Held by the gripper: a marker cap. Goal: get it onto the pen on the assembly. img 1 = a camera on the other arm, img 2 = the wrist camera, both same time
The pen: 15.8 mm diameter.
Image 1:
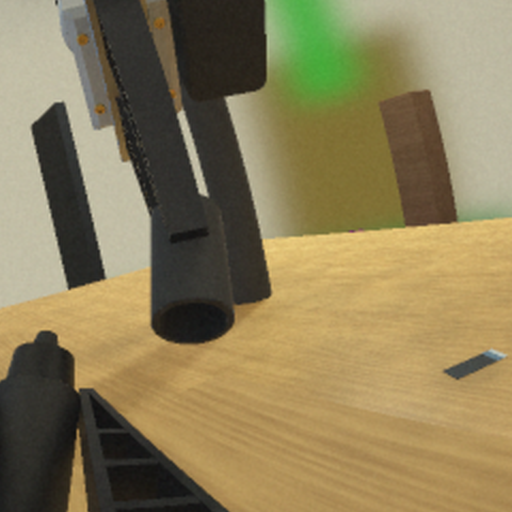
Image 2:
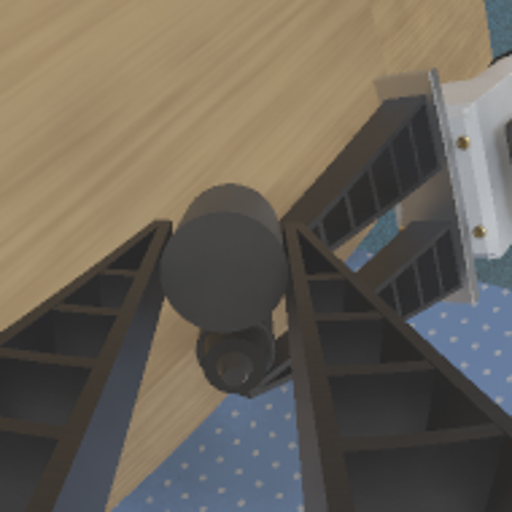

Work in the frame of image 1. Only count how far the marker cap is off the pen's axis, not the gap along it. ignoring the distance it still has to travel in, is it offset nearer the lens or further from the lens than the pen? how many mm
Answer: nearer the lens, 4.9 mm
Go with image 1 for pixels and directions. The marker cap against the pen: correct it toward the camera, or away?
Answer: away
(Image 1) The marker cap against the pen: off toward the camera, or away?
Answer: toward the camera
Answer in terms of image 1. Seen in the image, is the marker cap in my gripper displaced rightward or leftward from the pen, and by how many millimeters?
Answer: Rightward, 33.8 mm
